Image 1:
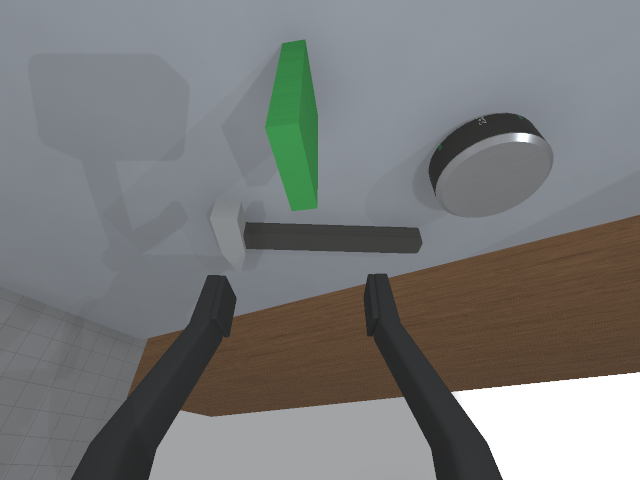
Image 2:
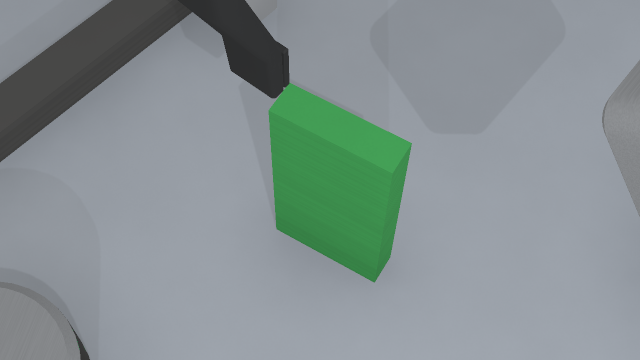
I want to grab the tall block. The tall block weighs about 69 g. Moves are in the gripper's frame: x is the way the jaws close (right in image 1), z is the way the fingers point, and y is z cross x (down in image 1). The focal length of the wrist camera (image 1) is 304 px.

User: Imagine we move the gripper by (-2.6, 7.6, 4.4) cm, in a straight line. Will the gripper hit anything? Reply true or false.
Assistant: false

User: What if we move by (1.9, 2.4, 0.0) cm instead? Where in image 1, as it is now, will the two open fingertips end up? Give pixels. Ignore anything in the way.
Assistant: (287, 313) and (402, 312)

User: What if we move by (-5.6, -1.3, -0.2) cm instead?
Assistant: (65, 276) and (211, 274)

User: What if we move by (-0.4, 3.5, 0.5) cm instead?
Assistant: (243, 314) and (349, 313)

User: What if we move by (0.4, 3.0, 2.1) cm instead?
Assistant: (262, 279) and (364, 278)

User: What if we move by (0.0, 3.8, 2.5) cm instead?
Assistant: (257, 281) and (353, 280)

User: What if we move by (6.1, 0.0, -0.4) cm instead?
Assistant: (391, 293) and (528, 292)

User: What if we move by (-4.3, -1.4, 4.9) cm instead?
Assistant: (149, 177) and (263, 176)

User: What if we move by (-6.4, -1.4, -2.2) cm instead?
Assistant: (3, 328) and (169, 327)
